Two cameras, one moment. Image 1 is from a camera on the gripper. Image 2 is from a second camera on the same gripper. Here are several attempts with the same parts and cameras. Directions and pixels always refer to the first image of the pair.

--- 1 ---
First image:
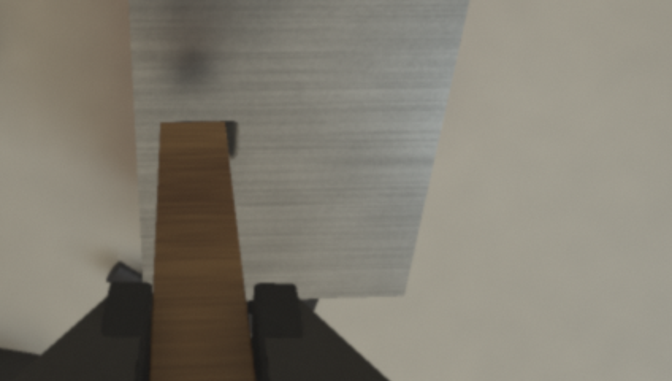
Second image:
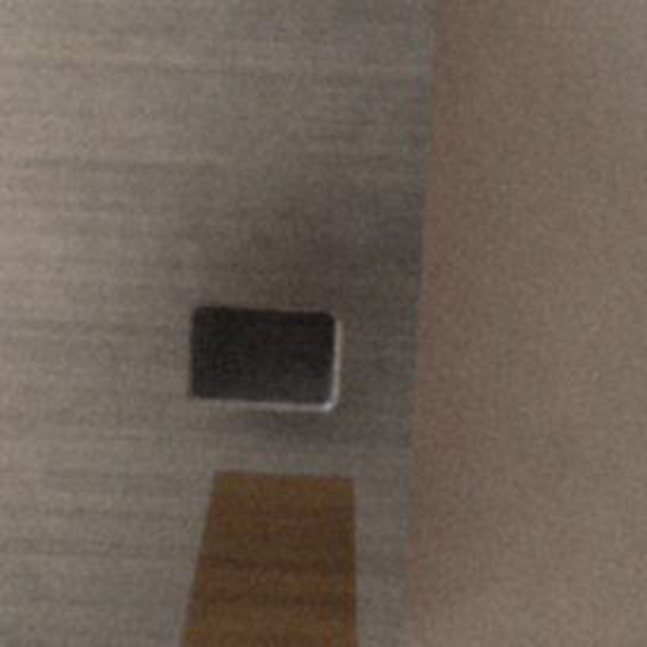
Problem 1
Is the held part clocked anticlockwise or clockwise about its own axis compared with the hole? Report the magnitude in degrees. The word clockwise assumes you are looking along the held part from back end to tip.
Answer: 0.0 deg
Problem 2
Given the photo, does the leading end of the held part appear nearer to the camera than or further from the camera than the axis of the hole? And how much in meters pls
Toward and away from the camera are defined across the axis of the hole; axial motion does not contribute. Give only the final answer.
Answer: Nearer, 0.0096 m
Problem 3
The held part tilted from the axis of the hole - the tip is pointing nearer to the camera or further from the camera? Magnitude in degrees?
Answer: 0.0 deg
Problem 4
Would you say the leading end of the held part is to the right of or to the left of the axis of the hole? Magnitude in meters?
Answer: Left, 0.0023 m
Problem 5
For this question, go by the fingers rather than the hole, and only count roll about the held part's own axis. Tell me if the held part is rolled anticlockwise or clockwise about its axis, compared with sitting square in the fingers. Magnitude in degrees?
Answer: Clockwise, 0.2 deg

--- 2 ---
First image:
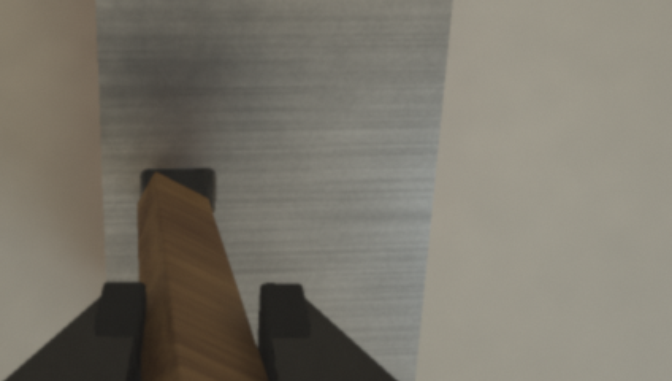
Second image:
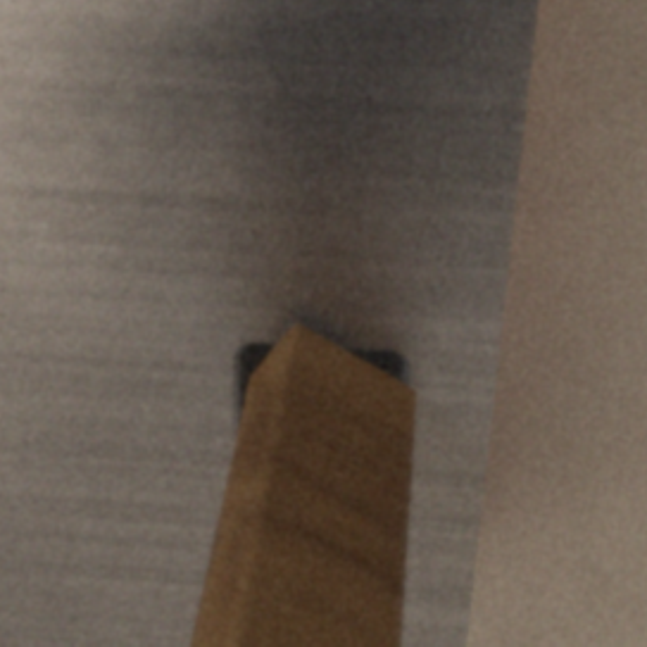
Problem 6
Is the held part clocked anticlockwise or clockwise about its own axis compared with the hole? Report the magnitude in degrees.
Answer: Clockwise, 30.3 deg
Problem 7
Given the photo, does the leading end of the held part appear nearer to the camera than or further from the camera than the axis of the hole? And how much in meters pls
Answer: Further, 0.0018 m
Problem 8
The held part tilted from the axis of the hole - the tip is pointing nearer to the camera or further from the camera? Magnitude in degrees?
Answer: Further, 6.6 deg
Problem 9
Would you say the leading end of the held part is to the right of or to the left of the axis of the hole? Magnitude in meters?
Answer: Left, 0.0011 m
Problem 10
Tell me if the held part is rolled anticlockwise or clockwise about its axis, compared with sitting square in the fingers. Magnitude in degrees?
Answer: Clockwise, 29.5 deg

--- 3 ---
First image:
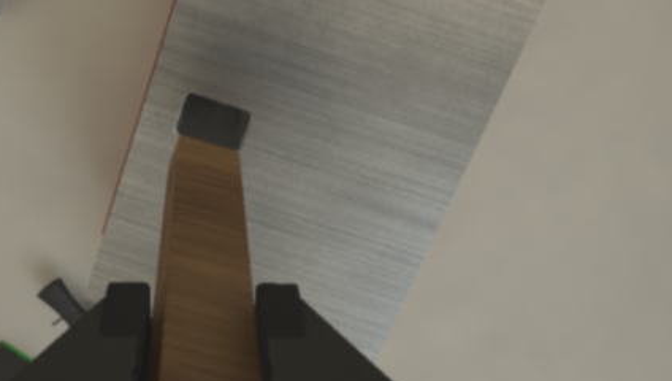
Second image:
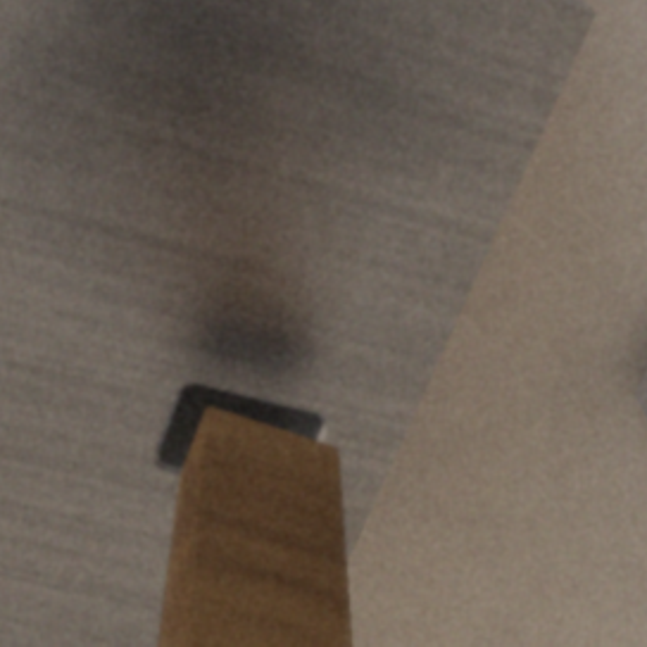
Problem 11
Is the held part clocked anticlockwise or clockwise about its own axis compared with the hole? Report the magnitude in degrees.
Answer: Clockwise, 1.1 deg
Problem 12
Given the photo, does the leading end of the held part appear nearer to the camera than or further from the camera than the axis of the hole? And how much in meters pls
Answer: Further, 0.0043 m
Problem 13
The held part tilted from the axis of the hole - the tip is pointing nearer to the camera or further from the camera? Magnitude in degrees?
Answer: Nearer, 5.0 deg
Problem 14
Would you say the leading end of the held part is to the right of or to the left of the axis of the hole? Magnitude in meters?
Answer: Left, 0.0007 m
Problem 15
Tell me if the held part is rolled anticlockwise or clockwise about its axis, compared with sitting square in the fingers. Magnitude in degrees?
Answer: Clockwise, 18.1 deg

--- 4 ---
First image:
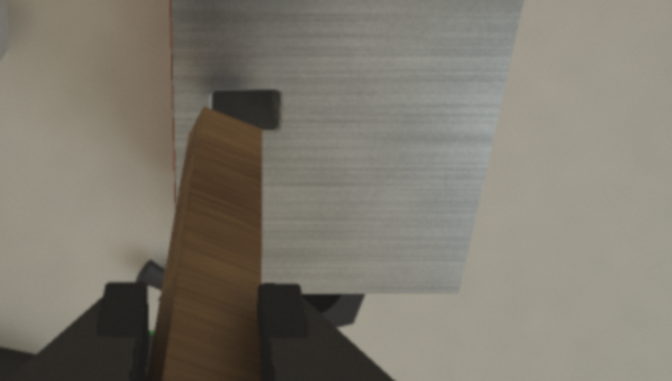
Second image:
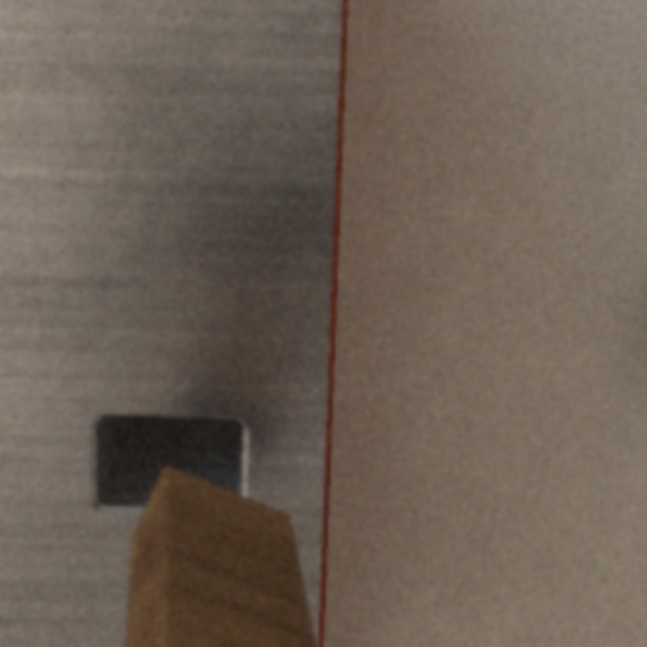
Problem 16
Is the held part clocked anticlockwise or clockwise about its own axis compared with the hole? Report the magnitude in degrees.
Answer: Clockwise, 23.3 deg
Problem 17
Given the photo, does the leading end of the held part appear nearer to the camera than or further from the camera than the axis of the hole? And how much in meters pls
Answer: Nearer, 0.0013 m
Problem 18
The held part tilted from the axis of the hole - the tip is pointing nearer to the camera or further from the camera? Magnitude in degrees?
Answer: Nearer, 4.5 deg
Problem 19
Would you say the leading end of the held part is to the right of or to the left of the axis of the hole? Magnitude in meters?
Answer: Left, 0.0044 m
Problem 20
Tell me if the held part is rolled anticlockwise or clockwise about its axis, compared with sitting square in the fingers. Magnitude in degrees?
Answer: Clockwise, 22.7 deg
